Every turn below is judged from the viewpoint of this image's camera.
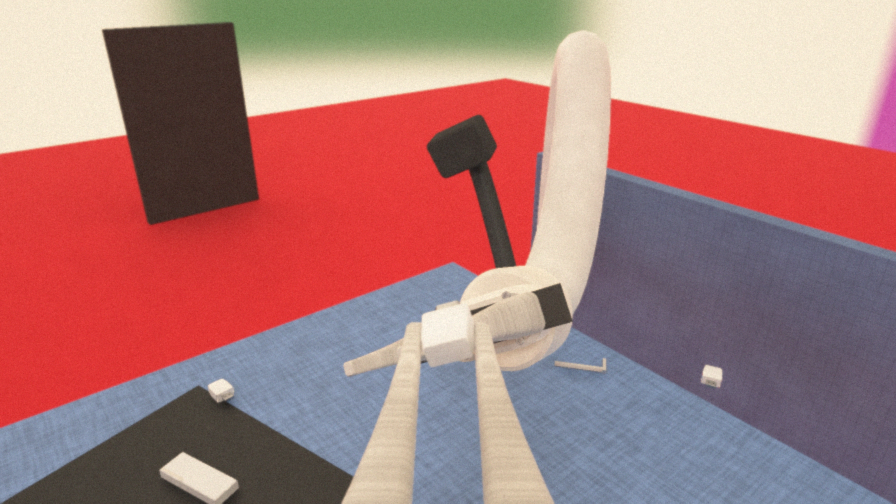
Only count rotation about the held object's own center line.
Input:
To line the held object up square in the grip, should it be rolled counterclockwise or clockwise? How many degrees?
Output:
Clockwise, 17.6°
